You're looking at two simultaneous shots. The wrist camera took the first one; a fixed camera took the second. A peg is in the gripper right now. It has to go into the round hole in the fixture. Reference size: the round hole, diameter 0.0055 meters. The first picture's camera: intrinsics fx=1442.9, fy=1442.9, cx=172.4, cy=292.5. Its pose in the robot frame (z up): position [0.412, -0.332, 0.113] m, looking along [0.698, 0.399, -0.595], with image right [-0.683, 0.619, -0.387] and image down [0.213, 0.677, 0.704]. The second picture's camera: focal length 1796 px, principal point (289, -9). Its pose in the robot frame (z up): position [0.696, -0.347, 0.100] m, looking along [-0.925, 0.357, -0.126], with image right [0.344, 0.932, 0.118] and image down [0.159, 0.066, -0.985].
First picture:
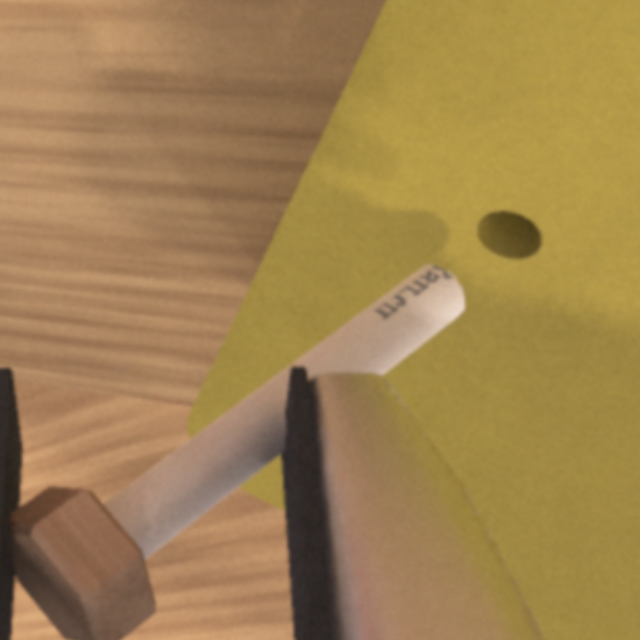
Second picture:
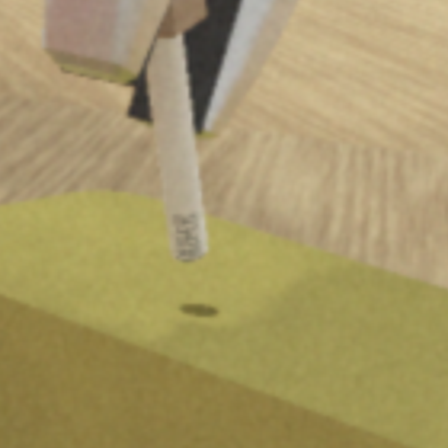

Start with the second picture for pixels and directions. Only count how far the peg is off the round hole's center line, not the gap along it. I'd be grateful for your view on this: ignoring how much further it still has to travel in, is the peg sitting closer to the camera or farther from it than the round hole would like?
closer
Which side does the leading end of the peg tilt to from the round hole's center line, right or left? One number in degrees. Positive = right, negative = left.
11
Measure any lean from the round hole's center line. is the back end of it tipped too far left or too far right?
left
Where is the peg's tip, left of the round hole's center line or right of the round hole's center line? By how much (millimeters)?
left, 2 mm
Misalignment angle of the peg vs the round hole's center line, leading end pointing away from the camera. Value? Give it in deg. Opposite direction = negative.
23
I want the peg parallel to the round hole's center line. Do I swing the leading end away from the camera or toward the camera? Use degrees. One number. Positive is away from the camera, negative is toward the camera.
-23
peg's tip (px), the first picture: (447, 286)
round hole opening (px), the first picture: (509, 235)
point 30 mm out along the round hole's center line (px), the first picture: (405, 520)
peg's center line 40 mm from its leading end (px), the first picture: (64, 576)
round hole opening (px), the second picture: (198, 310)
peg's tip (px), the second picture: (189, 254)
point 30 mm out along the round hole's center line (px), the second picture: (223, 90)
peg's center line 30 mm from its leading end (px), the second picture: (165, 61)
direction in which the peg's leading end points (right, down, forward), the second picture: [0.07, 0.87, 0.49]
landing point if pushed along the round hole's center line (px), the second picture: (182, 314)
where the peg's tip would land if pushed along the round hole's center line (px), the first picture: (474, 218)
